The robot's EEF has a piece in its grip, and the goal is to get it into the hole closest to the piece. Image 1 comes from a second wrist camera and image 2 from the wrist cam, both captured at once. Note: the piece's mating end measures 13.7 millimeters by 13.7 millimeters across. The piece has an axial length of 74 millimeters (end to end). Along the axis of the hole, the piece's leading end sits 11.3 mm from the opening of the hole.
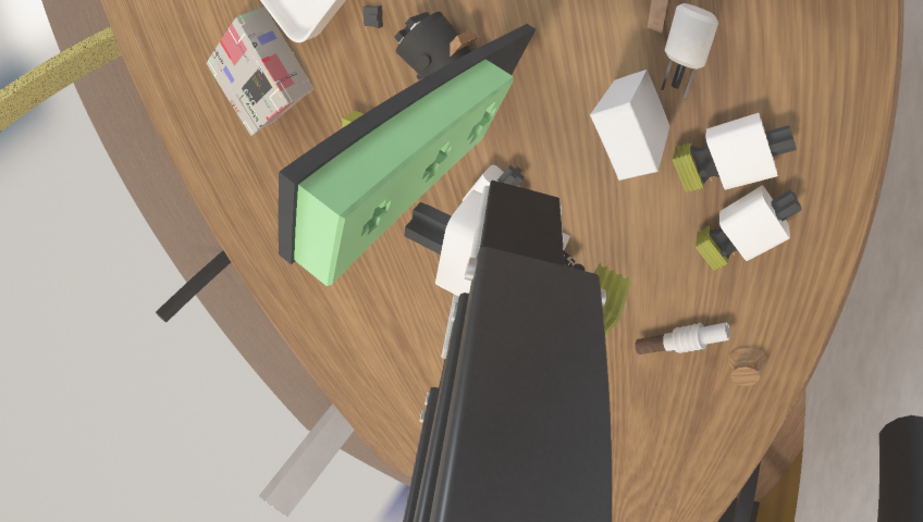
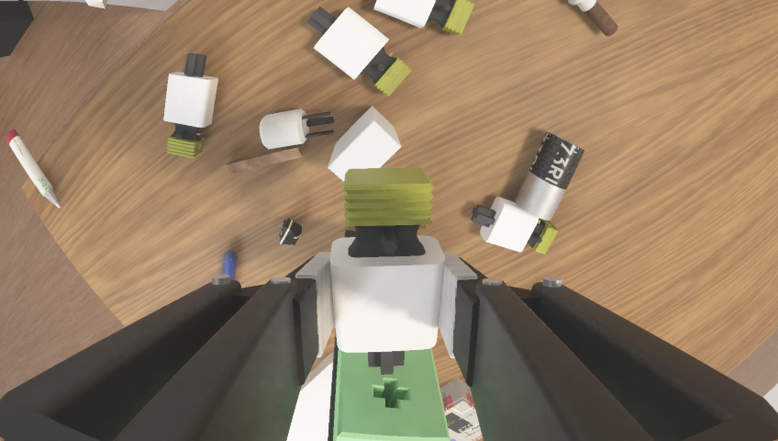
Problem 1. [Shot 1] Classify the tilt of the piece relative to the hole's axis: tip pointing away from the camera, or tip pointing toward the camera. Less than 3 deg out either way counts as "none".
Away
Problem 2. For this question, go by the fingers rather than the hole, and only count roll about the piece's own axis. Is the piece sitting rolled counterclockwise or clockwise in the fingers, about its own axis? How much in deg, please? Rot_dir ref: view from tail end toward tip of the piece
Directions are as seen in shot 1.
Counterclockwise, 4 deg
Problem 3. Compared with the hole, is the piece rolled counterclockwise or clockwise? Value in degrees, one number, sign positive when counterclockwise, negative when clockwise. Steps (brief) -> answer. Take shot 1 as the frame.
Across its tip, its midline runs from [404, 231] to [424, 208]
Matched to the hole, that would run from [404, 230] to [424, 208]
So it's rolled about 1° counterclockwise
=> 1
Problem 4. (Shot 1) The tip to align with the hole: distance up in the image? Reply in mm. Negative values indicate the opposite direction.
-7.4
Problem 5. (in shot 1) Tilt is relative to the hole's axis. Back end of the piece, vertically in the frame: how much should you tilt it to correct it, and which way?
9°, down
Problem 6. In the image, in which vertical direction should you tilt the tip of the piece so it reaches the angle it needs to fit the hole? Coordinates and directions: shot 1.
Up
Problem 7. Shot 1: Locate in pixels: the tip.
[414, 219]
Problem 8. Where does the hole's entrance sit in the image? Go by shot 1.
[376, 217]
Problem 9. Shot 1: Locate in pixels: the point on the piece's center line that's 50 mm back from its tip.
[547, 285]
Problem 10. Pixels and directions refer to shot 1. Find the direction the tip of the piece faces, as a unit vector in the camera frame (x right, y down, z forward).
[-0.88, -0.45, 0.18]
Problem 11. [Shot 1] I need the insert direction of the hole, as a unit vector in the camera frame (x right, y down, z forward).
[-0.81, -0.59, 0.05]
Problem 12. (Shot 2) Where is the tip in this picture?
[385, 362]
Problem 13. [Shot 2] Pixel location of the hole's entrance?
[391, 392]
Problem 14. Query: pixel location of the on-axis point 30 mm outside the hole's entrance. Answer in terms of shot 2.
[410, 340]
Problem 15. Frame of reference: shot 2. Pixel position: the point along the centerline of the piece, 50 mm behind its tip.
[386, 248]
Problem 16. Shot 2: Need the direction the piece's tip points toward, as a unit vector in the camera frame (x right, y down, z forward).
[-0.01, 0.92, 0.40]
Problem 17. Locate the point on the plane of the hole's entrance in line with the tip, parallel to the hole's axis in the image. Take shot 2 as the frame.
[379, 380]
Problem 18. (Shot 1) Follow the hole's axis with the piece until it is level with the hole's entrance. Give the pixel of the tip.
[389, 200]
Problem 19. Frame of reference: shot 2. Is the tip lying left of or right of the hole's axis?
Left
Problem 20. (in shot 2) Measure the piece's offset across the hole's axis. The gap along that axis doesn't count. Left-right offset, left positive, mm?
6.0 mm
